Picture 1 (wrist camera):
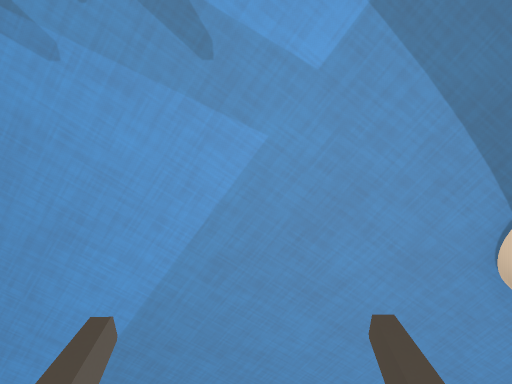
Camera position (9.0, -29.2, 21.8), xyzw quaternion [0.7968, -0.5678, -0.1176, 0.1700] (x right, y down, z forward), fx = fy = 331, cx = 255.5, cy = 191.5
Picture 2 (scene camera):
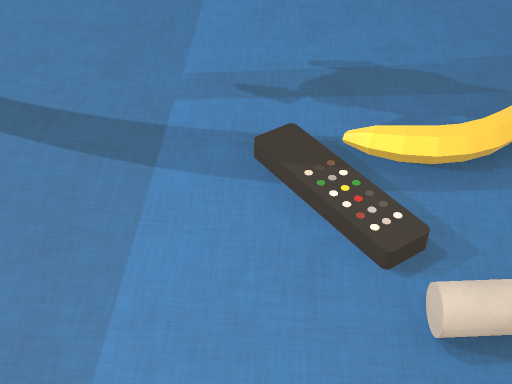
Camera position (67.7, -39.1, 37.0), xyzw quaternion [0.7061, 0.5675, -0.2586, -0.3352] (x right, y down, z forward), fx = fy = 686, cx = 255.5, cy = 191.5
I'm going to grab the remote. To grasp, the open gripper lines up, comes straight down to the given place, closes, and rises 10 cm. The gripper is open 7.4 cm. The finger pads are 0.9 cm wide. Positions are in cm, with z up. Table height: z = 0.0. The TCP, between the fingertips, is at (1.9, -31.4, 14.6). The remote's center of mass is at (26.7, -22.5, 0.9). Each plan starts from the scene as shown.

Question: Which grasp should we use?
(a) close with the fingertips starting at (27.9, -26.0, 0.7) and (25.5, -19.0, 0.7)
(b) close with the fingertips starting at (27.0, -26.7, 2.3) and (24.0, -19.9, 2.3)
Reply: (a)

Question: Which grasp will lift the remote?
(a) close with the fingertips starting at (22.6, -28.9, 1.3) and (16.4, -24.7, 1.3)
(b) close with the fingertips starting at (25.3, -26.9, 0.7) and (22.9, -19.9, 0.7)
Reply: (b)

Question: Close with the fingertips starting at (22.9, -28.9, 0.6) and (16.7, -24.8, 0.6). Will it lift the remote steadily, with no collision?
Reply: No.

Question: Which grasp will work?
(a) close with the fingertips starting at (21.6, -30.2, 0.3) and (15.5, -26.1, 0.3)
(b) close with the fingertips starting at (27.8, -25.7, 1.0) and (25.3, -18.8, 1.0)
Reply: (b)

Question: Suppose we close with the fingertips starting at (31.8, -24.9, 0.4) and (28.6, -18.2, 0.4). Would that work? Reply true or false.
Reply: true

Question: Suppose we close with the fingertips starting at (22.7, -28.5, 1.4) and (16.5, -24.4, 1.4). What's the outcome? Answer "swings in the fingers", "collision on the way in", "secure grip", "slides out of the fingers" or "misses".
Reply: slides out of the fingers

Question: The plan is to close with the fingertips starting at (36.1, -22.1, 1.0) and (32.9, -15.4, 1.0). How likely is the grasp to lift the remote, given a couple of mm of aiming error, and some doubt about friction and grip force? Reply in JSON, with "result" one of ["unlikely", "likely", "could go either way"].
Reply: {"result": "could go either way"}

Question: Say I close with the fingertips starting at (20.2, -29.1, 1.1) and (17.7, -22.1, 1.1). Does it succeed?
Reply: Yes

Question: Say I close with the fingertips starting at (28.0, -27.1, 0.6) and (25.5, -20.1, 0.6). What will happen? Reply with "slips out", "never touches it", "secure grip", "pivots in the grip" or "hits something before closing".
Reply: secure grip
